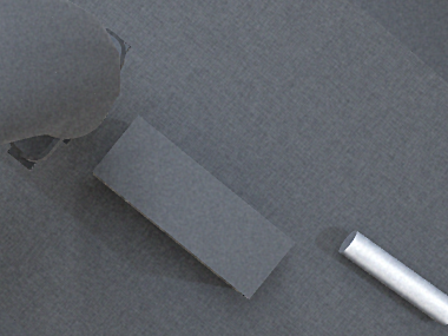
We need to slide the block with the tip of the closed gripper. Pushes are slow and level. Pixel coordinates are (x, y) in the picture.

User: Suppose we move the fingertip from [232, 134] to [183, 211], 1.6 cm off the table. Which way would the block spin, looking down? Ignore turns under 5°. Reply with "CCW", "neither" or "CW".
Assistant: neither
